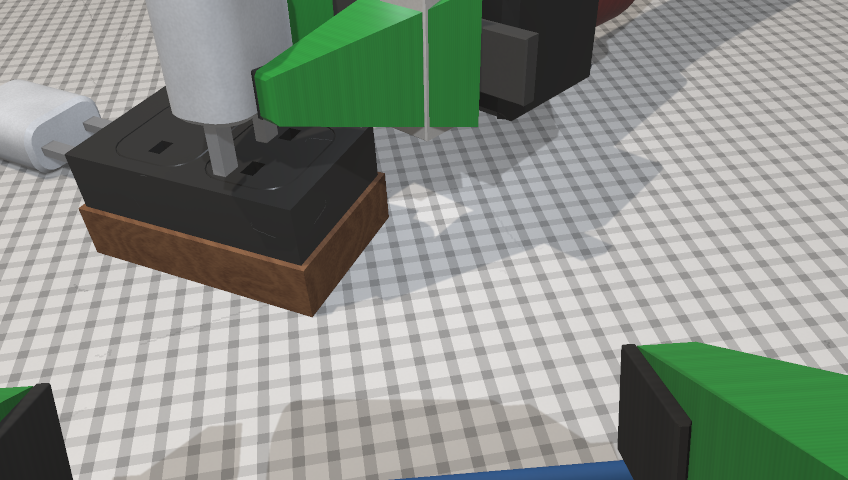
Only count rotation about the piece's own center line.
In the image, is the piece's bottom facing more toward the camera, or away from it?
away

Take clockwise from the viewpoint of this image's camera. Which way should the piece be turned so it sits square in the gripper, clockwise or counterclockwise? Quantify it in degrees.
clockwise, 20°
